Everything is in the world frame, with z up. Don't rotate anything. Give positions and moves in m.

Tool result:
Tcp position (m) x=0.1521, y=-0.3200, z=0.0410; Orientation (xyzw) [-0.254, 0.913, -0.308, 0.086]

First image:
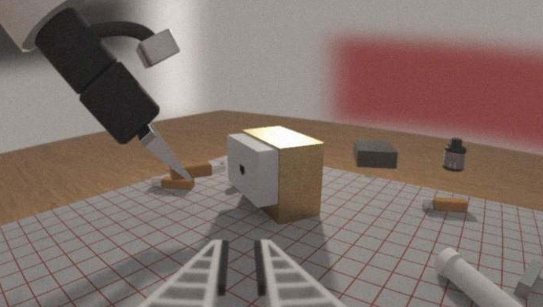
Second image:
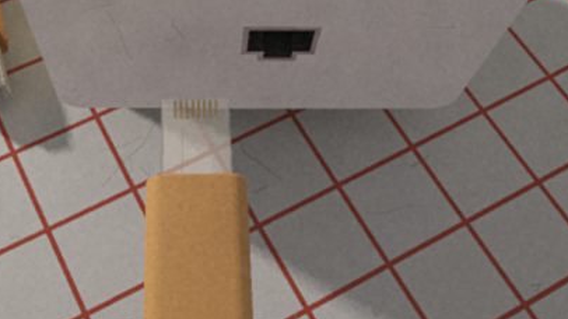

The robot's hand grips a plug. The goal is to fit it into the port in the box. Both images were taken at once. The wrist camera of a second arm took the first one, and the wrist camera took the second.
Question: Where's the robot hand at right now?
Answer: x=0.1521, y=-0.3200, z=0.0410
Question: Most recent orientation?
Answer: [-0.254, 0.913, -0.308, 0.086]
